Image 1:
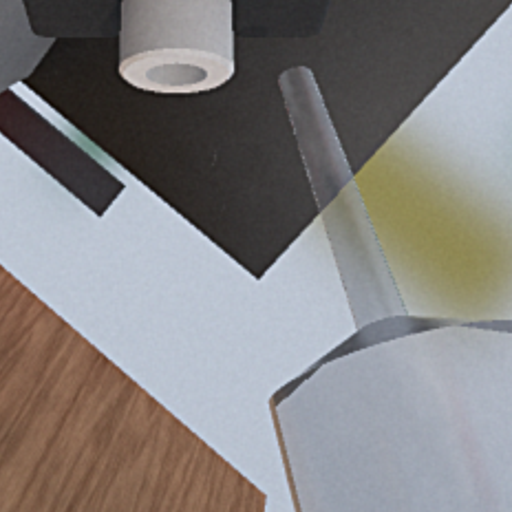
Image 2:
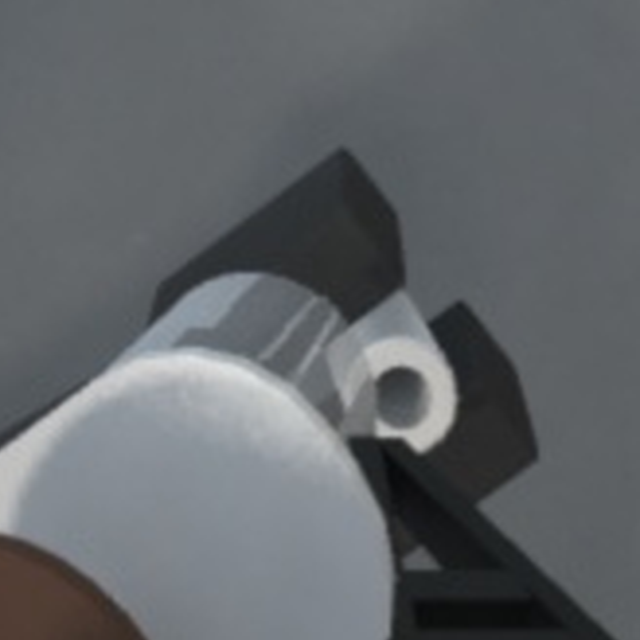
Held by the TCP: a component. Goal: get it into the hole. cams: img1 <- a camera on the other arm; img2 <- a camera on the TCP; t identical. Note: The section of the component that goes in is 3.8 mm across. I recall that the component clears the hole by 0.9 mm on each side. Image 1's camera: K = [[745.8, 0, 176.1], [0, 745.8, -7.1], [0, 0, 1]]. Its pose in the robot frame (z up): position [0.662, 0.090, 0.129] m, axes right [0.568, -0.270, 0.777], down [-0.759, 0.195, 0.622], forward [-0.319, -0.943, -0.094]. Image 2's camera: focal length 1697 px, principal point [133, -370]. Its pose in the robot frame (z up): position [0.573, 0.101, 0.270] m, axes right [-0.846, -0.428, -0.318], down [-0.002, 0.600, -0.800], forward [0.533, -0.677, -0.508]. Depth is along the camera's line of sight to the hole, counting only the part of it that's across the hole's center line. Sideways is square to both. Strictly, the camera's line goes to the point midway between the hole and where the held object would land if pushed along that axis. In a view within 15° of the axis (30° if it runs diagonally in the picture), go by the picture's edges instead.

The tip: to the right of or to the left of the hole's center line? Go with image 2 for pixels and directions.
left

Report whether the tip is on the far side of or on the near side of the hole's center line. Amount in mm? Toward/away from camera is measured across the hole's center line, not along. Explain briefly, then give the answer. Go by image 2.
Image 2: tip at [320, 313], hole at [401, 397]
Image 1: tip at [294, 76], hole at [176, 74]
Let g be the gap along the axis, d the offset away from image 2's camera, and s the offset to the right in image 2
s ≈ -3.7 mm
In image 2 it looks -9.2 mm out along the axis: 0.33 g + 0.94 d + 0.03 s = -9.2
In image 1 it looks 0.1 mm out along the axis: 0.93 g - 0.09 d + 0.35 s = 0.1
Solving: g = 0.5 mm, d = -9.9 mm
Answer: 9.9 mm to the near side

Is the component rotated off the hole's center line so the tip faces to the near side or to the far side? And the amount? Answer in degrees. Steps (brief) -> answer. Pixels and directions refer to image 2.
Tip at [320, 313]
50 mm back along its center line: [167, 520]
If it were straight, that would be at [408, 543]
The difference has a component of 106.2 px to the near side
At about 16.71 px/mm, that's 106.2 / 16.71 = 6.4 mm
Its back end leans asin(6.4 / 50) = 7° that way, so its tip points to the far side
Answer: 7° to the far side

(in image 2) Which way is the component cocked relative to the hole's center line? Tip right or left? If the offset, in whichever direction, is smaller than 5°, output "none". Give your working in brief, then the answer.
Tip at [320, 313]
50 mm back along its center line: [167, 520]
If it were straight, that would be at [408, 543]
The difference has a component of 216.3 px left
At about 16.0 px/mm, that's 216.3 / 16.0 = 13.5 mm
Its back end leans asin(13.5 / 50) = 16° that way, so its tip points right
Answer: right
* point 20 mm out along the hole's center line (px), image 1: [176, 314]
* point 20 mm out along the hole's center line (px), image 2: [440, 482]
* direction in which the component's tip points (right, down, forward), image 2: [0.30, 0.12, 0.95]
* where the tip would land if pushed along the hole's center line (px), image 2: [320, 311]
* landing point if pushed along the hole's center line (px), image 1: [294, 70]
